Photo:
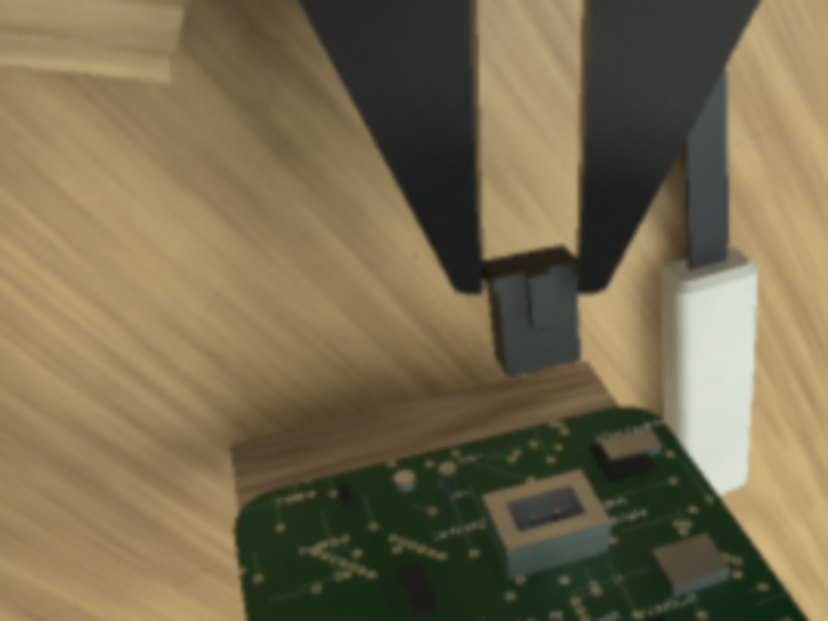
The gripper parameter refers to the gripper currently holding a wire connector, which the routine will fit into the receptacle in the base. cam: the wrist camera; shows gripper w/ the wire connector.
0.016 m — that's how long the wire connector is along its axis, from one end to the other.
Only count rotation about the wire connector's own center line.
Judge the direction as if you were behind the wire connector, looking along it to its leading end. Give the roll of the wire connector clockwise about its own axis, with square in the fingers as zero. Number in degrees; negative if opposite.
-18
